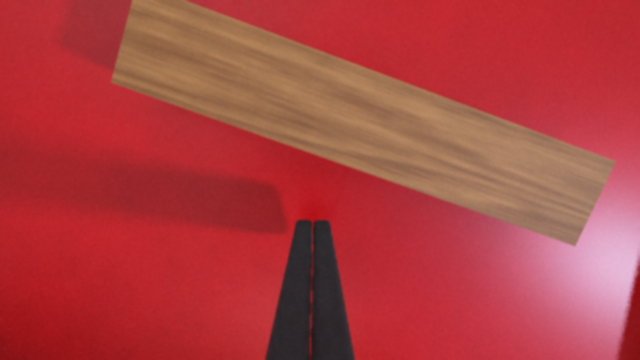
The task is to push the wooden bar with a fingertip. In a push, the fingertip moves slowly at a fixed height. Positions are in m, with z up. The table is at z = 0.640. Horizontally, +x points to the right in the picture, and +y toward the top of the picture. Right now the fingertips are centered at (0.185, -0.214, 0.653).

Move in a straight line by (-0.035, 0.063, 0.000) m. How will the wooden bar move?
It slides, and turns clockwise by about 20° (seen from above).
